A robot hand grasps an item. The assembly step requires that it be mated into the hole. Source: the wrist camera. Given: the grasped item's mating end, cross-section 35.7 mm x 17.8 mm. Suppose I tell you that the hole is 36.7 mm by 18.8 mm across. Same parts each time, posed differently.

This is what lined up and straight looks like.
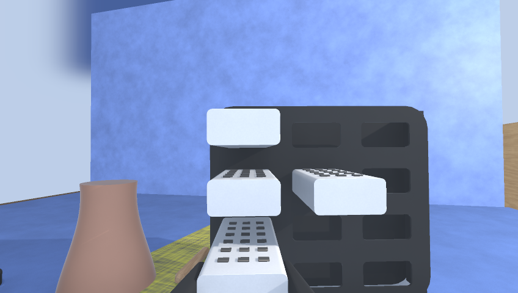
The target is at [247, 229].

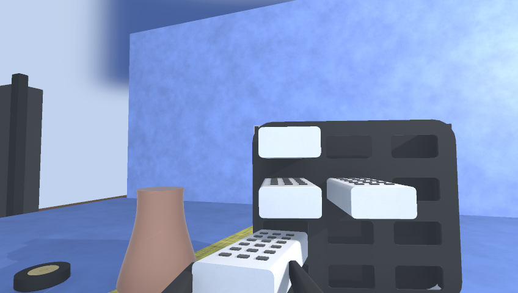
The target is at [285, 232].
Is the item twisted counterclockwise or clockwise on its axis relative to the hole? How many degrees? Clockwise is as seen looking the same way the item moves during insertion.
0°
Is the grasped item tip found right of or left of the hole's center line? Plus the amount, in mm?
left, 3 mm
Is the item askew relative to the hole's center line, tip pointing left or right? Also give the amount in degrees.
right, 14°
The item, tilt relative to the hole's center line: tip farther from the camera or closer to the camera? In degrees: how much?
farther, 8°
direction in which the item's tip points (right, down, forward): [0.31, 0.15, 0.94]

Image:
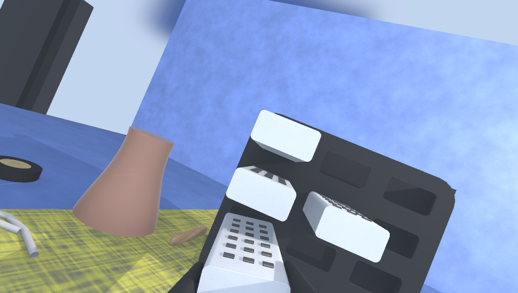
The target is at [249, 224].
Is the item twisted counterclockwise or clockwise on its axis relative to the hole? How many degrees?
counterclockwise, 9°
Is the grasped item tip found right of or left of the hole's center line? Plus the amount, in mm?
0 mm
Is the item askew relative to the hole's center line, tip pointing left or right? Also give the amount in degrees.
left, 6°
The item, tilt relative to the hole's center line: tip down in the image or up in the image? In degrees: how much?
up, 2°
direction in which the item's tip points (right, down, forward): [-0.03, 0.02, 1.00]

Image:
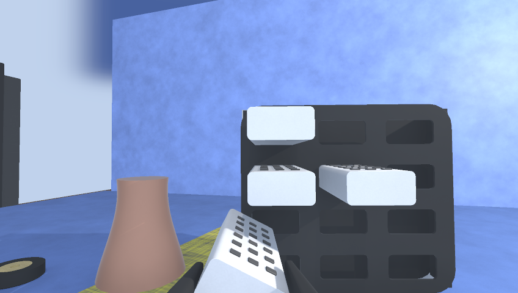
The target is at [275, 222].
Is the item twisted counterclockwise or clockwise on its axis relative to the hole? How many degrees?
clockwise, 28°
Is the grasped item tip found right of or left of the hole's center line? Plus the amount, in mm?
left, 22 mm
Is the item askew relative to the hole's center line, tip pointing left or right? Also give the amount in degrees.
left, 2°
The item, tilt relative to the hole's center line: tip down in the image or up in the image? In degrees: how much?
0°
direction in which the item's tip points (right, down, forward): [-0.03, 0.02, 1.00]

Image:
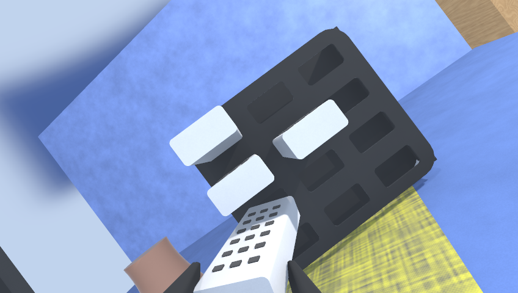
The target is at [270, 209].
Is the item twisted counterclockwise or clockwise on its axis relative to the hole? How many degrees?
clockwise, 16°
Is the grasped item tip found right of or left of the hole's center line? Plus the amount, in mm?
right, 1 mm
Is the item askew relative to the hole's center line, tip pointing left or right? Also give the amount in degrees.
right, 14°
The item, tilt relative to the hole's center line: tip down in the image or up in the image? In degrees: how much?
up, 10°
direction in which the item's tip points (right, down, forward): [0.23, -0.16, 0.96]

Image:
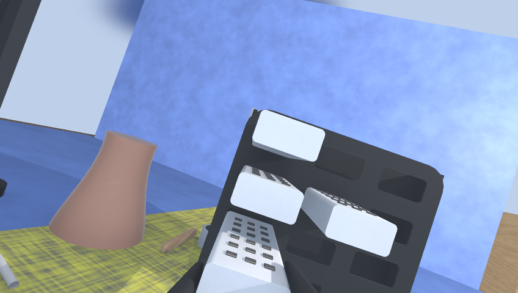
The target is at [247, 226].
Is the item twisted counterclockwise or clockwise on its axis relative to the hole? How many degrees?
0°
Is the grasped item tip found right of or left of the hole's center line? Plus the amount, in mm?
0 mm
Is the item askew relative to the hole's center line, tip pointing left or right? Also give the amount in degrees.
0°
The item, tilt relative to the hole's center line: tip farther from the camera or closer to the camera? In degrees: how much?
0°
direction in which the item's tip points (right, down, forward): [-0.03, 0.02, 1.00]

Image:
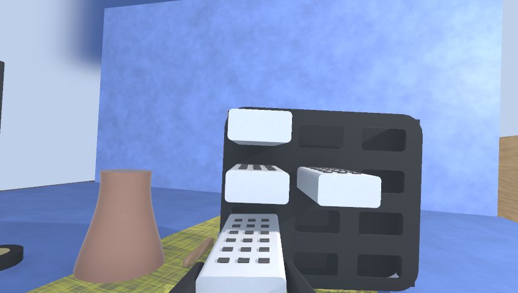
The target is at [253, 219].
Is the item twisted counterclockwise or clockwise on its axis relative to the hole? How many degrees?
counterclockwise, 3°
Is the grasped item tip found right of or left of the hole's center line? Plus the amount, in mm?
0 mm
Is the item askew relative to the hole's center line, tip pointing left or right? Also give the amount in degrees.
right, 3°
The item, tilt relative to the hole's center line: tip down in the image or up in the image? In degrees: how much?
up, 2°
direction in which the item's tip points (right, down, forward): [0.03, -0.02, 1.00]
